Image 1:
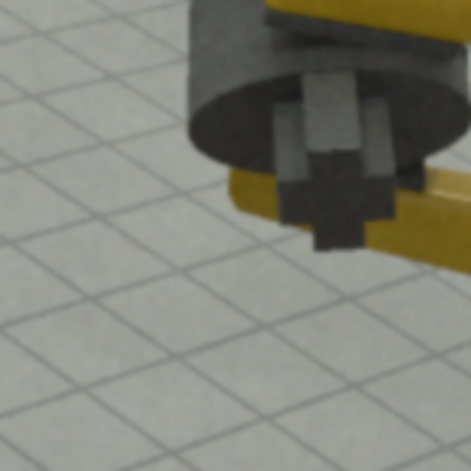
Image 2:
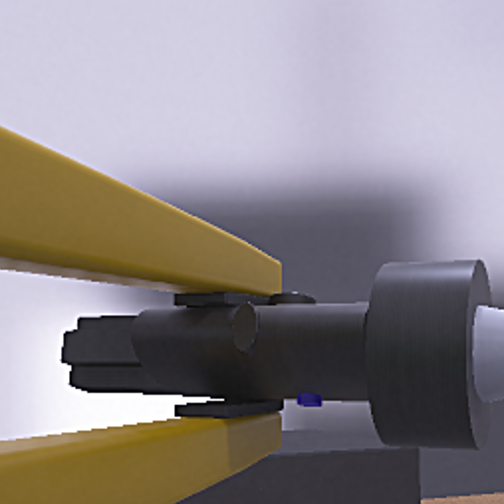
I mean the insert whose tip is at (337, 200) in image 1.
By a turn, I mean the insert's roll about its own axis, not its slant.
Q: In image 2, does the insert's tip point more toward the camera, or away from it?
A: Away
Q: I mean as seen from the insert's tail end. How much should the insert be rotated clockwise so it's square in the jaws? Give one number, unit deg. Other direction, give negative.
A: -14
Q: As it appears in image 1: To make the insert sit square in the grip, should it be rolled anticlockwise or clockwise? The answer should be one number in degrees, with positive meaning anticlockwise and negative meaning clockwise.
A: -14
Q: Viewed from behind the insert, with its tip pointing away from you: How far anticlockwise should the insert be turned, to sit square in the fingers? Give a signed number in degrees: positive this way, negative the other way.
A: 14
